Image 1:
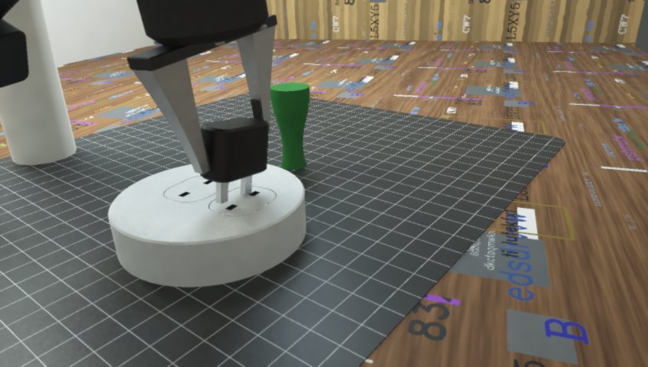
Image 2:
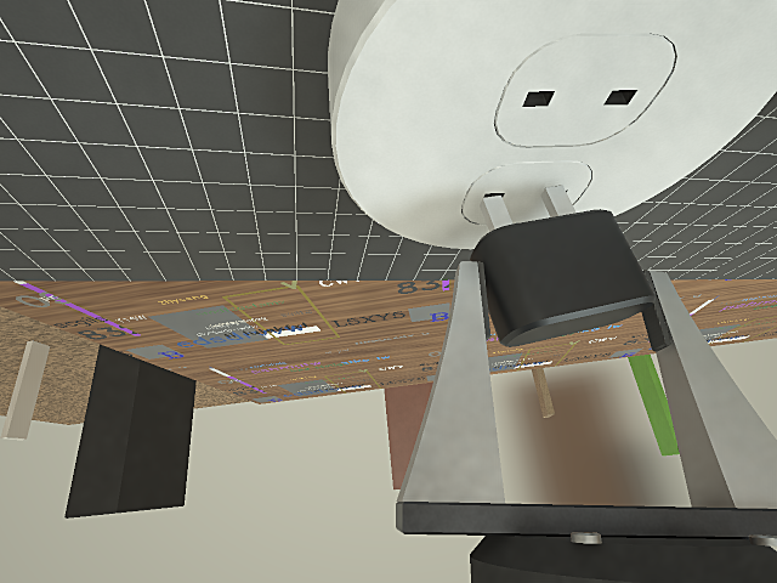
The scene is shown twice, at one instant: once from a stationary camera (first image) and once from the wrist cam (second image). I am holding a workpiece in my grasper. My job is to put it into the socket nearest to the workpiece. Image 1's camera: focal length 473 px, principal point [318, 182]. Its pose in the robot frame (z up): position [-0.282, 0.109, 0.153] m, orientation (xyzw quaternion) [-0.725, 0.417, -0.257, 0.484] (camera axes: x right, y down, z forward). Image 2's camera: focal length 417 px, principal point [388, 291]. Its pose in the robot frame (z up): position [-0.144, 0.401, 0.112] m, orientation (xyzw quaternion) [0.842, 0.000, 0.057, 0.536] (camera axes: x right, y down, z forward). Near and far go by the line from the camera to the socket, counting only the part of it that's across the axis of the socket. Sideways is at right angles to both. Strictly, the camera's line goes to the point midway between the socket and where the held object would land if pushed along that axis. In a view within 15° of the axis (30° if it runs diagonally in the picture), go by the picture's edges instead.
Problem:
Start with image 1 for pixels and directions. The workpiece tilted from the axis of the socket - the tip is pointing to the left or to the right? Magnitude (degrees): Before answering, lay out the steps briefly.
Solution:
Tip at [234, 197]
30 mm back along its center line: [235, 150]
If it were straight, that would be at [229, 151]
The difference has a component of 6.5 px to the right
At about 1.71 px/mm, that's 6.5 / 1.71 = 3.8 mm
Its back end leans asin(3.8 / 30) = 7° that way, so its tip points to the left
Answer: 7° left
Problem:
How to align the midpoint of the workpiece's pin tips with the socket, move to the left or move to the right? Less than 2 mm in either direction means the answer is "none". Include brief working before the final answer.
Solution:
Tip at [234, 197], socket at [243, 200]
Gap along the axis ≈ 2.2 mm
Pushed straight in, it lands at [234, 200]
Its miss has a component of 8.7 px to the left
Scale that way ≈ 1.64 px/mm
Offset = 8.7 / 1.64 = 5.3 mm
Answer: Right
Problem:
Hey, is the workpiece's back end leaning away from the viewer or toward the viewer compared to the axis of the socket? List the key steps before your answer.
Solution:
If it were straight, the workpiece would be seen about 65° from end-on
It's seen about 70° from end-on
Its back end leans 70 - 65 = 5° away from the viewer, so its tip points toward the viewer
Answer: Away
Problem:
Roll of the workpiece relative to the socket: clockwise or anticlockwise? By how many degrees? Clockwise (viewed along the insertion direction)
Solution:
1° clockwise
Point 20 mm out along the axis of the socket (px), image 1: [240, 170]
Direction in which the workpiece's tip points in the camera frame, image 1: [-0.08, 0.95, 0.30]
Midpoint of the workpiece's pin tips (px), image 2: [520, 194]
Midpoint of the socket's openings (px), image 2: [524, 196]
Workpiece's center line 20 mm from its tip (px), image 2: [543, 246]
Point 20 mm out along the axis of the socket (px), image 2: [539, 246]
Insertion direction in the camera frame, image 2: [-0.10, -0.90, 0.42]
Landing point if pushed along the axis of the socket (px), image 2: [519, 188]
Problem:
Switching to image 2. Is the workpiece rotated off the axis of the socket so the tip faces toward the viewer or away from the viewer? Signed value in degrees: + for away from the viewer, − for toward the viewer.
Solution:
-6
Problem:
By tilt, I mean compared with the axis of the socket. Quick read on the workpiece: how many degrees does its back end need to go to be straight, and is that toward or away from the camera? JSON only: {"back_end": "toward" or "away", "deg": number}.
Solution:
{"back_end": "toward", "deg": 6}
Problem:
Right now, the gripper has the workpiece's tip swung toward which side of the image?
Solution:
Left
